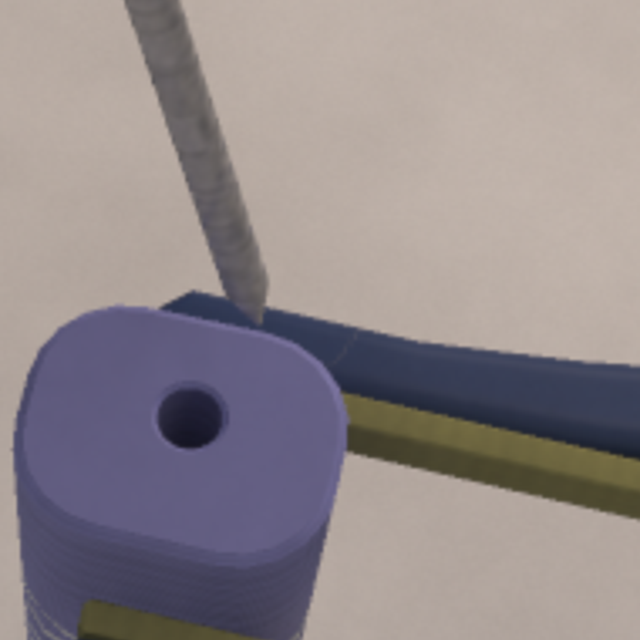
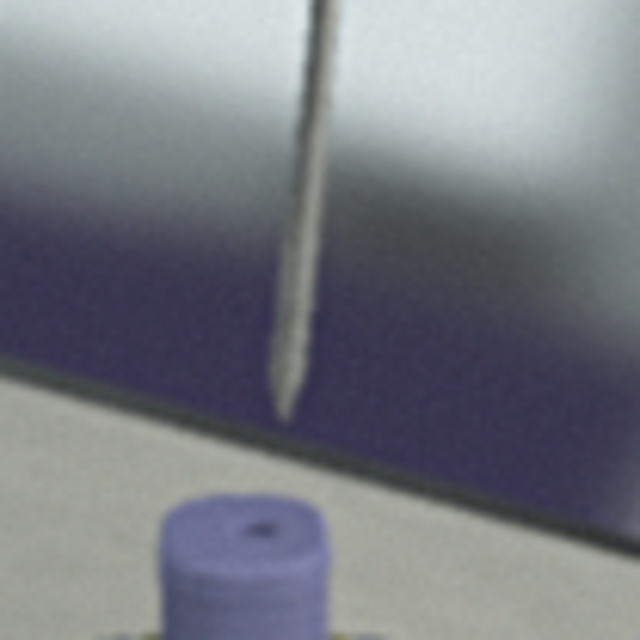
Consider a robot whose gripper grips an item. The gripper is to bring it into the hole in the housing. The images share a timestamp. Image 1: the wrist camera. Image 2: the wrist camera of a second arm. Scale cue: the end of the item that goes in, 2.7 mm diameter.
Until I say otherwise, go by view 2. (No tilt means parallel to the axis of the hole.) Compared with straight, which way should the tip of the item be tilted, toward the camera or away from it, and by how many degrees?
Away from the camera, 15°
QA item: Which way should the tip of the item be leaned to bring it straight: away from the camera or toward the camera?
The tip should be leaned 15° away from the camera.
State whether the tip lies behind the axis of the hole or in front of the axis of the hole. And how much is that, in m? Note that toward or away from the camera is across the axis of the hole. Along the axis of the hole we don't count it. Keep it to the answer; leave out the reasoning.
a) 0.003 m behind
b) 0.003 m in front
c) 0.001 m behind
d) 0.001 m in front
b
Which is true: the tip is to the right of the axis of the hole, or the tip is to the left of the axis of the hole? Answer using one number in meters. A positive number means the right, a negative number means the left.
0.002
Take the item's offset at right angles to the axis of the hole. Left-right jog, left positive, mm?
2 mm
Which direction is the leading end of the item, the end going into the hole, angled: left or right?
left
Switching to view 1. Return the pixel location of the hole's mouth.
(189, 416)
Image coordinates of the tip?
(258, 322)
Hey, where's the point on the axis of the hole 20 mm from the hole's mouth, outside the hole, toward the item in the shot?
(201, 286)
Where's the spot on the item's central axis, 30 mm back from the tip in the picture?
(155, 8)
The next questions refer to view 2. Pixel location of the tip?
(282, 419)
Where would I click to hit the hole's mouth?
(254, 528)
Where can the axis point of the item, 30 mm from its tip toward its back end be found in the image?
(320, 51)
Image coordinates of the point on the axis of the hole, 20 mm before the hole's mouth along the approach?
(254, 311)
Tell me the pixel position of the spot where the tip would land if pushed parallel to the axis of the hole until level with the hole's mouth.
(281, 540)
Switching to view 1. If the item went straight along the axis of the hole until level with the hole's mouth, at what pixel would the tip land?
(248, 393)
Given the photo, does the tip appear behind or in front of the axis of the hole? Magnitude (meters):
behind, 0.002 m
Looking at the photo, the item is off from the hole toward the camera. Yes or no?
No
